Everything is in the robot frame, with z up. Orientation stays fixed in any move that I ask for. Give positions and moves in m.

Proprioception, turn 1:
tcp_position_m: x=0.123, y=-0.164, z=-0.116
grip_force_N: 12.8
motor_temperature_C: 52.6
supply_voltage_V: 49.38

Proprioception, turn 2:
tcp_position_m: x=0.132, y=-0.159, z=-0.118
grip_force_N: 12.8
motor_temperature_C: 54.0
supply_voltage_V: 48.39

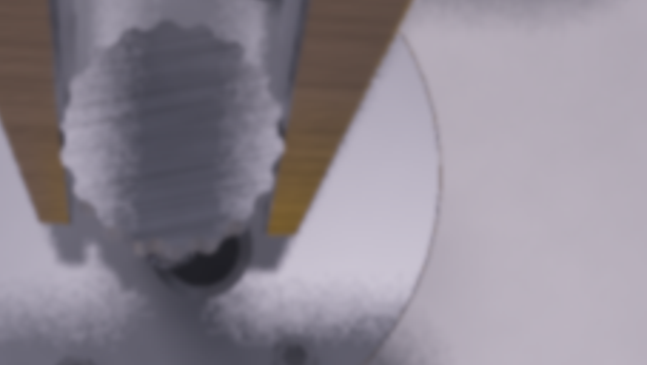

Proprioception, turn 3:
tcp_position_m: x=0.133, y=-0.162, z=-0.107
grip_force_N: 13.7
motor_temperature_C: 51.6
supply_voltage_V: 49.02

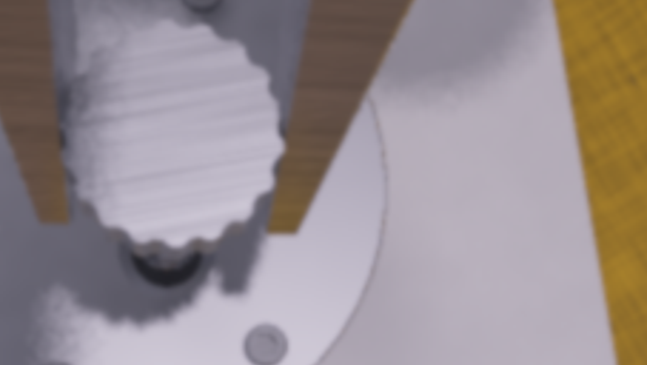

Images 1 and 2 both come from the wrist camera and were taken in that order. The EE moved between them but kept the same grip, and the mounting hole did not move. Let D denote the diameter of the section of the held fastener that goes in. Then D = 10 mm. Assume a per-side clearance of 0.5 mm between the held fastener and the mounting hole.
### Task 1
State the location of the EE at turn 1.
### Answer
x=0.123, y=-0.164, z=-0.116
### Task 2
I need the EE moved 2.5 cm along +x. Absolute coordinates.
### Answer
x=0.158, y=-0.162, z=-0.107
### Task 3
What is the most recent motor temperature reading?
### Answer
51.6 C
